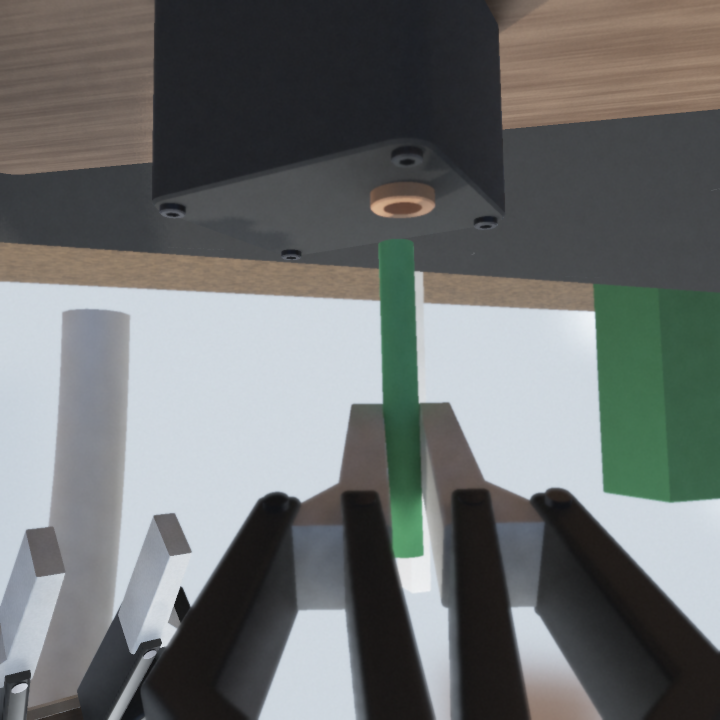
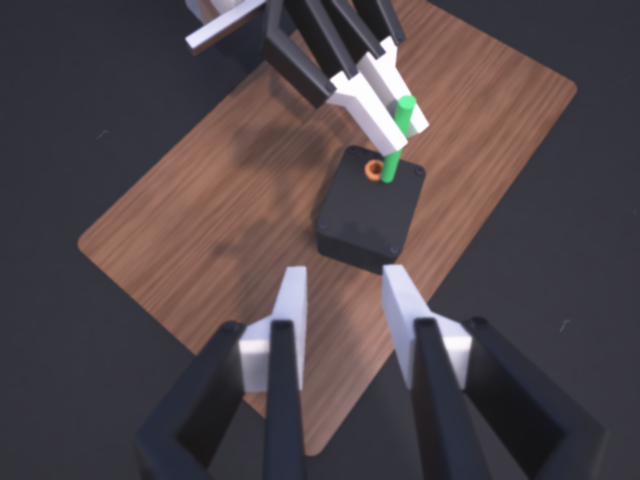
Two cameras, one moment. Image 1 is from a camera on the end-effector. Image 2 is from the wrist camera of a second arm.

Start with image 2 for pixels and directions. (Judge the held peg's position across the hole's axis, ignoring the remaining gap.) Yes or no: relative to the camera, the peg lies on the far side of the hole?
No
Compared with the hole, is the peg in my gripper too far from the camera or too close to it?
It's too close to the camera.
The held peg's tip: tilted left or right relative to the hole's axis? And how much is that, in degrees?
right, 1°
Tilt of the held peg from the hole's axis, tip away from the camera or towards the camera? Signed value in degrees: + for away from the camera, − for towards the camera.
-1
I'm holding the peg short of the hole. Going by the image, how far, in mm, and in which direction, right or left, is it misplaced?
8.8 mm, right
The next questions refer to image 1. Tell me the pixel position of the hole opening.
(402, 208)
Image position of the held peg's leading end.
(396, 244)
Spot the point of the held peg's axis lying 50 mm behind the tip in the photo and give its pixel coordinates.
(402, 448)
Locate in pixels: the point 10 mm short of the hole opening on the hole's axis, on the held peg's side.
(403, 250)
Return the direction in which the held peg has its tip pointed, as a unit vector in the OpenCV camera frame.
[-0.02, -0.99, 0.12]
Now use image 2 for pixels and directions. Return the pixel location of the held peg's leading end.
(386, 176)
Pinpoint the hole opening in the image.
(375, 168)
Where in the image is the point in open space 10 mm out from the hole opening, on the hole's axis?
(377, 161)
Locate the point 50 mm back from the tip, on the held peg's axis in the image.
(399, 131)
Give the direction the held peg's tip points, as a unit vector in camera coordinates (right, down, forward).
[0.03, 0.35, 0.94]
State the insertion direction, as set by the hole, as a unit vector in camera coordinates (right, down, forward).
[0.01, 0.32, 0.95]
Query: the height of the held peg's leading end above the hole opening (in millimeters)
5.4 mm
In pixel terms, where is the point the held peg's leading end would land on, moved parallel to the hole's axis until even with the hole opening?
(385, 180)
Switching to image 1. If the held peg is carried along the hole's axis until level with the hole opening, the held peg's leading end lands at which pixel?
(395, 223)
